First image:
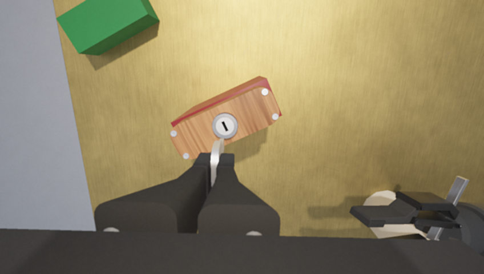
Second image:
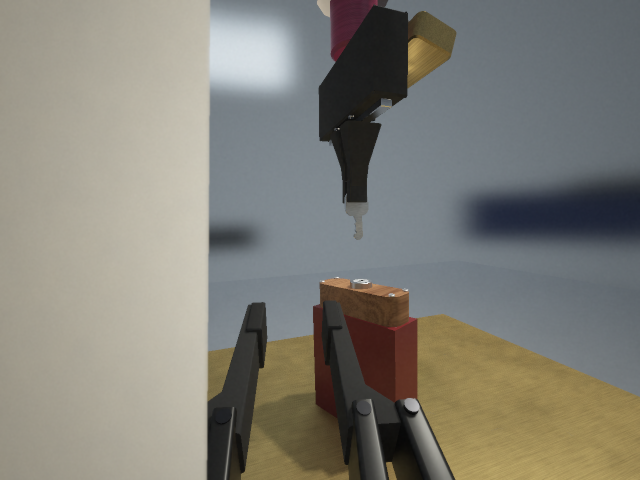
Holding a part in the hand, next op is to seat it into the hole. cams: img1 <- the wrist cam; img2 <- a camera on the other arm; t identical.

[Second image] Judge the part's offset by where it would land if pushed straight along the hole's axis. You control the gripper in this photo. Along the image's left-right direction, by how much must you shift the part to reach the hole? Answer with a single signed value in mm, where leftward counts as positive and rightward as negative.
-1.8 mm
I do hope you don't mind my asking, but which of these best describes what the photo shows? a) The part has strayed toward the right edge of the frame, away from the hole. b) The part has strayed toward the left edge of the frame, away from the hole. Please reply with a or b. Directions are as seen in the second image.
b
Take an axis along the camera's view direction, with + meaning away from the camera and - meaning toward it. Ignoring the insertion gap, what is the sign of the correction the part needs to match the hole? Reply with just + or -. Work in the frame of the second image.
+
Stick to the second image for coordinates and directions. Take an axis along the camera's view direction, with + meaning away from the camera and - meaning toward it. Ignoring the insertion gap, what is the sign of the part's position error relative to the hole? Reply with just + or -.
-
